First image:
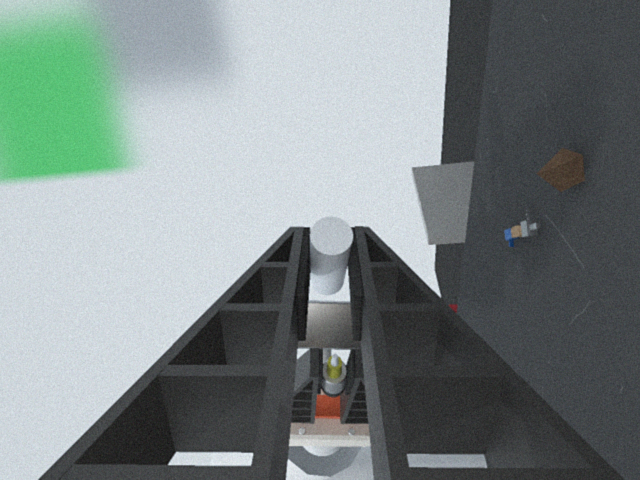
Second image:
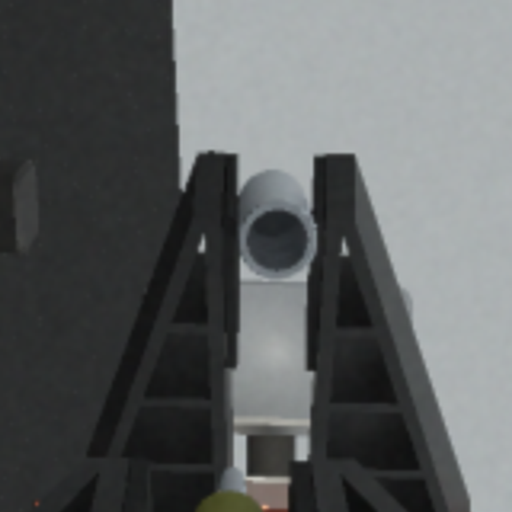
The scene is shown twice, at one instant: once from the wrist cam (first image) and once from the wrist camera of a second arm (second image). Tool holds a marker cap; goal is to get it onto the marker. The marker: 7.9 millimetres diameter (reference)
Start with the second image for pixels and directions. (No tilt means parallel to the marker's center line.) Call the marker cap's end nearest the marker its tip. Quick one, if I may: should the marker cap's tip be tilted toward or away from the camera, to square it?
Away
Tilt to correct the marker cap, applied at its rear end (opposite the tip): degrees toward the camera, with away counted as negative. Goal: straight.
6°
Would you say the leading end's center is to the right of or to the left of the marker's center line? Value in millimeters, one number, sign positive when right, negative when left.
4
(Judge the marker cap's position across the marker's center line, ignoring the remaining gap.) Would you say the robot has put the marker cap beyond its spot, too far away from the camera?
No
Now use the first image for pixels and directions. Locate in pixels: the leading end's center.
(327, 279)
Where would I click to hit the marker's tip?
(335, 356)
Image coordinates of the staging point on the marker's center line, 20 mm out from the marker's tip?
(336, 342)
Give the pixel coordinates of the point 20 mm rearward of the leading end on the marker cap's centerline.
(329, 256)
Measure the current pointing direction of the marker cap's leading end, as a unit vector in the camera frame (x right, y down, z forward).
[-0.02, 0.43, 0.90]
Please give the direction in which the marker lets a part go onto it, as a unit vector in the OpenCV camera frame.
[0.01, 0.52, 0.86]
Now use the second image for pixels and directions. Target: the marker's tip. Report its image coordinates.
(233, 477)
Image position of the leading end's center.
(277, 240)
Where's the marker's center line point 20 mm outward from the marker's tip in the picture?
(238, 405)
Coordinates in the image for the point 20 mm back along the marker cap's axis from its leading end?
(274, 218)
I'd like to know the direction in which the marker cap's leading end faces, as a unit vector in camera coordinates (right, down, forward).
[-0.03, 0.36, -0.93]
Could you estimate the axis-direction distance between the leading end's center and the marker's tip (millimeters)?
67
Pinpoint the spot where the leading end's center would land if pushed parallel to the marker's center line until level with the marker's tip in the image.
(274, 419)
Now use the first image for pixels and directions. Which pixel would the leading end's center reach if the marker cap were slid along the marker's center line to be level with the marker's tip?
(326, 341)
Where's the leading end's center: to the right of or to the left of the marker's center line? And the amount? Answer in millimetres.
5 mm left
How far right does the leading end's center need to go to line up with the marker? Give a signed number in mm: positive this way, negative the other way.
5
